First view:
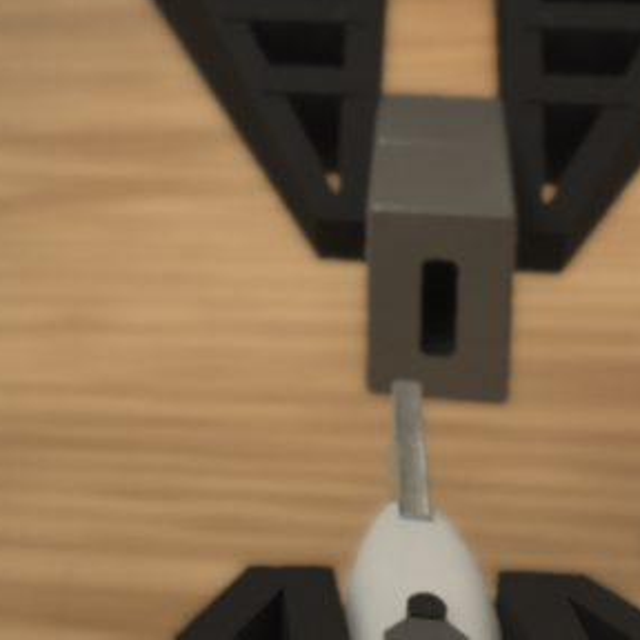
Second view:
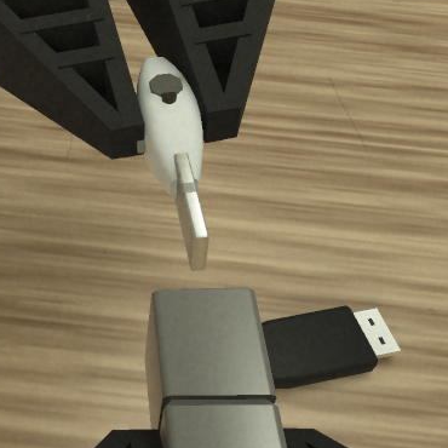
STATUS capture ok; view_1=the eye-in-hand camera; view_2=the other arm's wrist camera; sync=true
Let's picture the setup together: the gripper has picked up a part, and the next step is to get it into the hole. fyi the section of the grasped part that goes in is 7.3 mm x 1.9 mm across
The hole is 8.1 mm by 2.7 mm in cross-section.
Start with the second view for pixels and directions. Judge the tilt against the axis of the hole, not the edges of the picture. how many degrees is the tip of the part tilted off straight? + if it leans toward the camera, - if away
+2°
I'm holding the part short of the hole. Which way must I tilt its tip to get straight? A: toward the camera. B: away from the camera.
B
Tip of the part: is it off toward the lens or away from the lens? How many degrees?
Toward the lens, 2°
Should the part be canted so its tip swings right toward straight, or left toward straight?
Left
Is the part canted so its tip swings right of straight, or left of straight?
Right
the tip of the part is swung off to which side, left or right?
right
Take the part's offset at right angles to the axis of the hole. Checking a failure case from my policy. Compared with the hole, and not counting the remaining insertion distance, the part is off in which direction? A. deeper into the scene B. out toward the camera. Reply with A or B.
A
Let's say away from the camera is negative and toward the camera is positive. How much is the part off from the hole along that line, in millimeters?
-3.2 mm
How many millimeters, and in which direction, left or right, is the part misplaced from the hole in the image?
1.7 mm, right
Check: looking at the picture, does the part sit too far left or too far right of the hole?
Too far right
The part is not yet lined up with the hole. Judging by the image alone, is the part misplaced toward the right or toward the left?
Toward the right
